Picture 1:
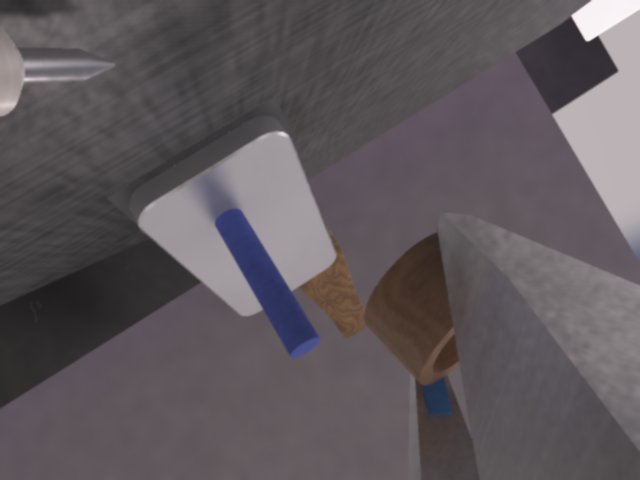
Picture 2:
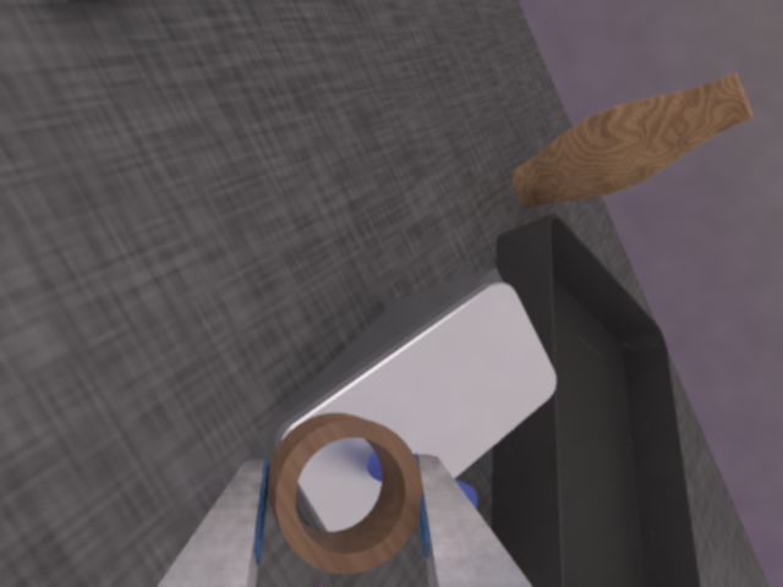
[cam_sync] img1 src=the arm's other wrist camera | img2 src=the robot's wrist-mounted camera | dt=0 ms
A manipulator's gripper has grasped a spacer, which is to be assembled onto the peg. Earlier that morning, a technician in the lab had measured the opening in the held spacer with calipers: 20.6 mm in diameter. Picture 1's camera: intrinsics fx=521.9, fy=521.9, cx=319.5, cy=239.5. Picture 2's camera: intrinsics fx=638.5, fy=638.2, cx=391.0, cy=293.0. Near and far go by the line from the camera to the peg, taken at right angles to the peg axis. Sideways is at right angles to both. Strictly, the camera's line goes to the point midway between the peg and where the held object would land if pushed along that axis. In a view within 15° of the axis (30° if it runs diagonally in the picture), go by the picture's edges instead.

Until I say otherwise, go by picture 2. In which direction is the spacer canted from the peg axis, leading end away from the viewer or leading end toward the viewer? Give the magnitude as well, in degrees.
Away, 10 degrees

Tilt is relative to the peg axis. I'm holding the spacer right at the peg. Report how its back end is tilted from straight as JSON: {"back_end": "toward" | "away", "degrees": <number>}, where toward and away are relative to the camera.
{"back_end": "toward", "degrees": 10}
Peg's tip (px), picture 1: (305, 348)
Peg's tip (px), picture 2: (461, 502)
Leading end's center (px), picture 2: (333, 479)
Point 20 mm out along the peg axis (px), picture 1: (346, 417)

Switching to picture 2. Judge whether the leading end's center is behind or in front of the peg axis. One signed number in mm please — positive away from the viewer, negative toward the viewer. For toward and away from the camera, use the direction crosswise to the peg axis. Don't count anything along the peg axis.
-37.0

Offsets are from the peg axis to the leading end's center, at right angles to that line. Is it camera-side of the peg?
Yes.
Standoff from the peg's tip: 8.0 mm
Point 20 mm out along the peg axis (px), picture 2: (512, 526)
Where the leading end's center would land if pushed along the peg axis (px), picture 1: (391, 252)
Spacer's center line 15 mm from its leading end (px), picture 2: (350, 493)
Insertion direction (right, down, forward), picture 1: [-0.51, -0.74, 0.43]
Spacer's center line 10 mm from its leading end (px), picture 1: (447, 312)
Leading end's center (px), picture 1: (413, 280)
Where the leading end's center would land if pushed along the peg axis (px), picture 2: (320, 471)

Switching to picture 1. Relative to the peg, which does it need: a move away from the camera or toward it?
away
